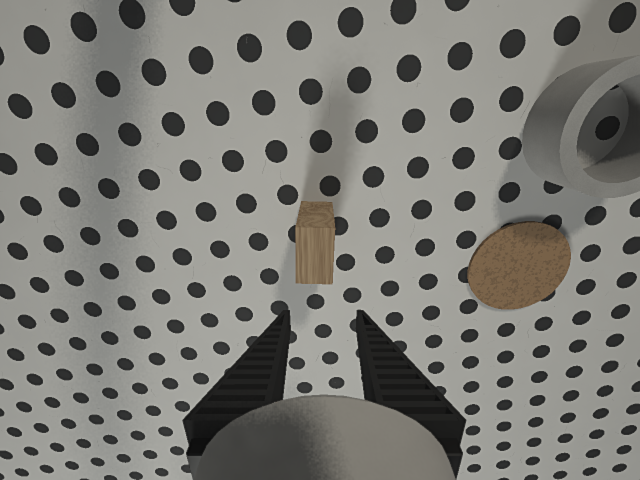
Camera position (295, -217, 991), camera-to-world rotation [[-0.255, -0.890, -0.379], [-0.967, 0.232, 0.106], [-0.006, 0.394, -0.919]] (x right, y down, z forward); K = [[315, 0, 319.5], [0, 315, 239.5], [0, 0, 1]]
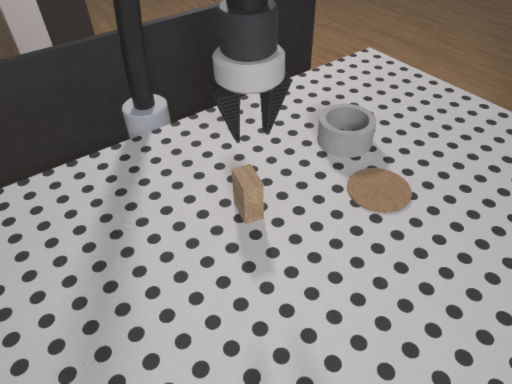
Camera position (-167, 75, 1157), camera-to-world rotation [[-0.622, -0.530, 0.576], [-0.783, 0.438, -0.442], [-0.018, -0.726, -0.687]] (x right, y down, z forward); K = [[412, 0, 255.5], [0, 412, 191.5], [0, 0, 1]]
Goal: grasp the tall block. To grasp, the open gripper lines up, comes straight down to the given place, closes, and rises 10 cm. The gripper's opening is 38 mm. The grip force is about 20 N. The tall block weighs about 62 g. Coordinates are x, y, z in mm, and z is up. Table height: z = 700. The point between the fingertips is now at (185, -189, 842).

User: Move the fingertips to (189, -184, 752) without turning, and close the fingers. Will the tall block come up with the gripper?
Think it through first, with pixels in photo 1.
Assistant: Open fingertips: (292, 249) and (338, 249)
Their height above the table: 52 mm
Way in: clear.
The fingers overlap it by 18 mm from their tips.
Width at the pads: 30 mm
Once gripped, the pads press on it head-on.
Weight: about 62 g
Center of mass: (315, 239), 2 mm horizontally from the middle of where it's gripped
The pads can hold that.
Answer: Yes
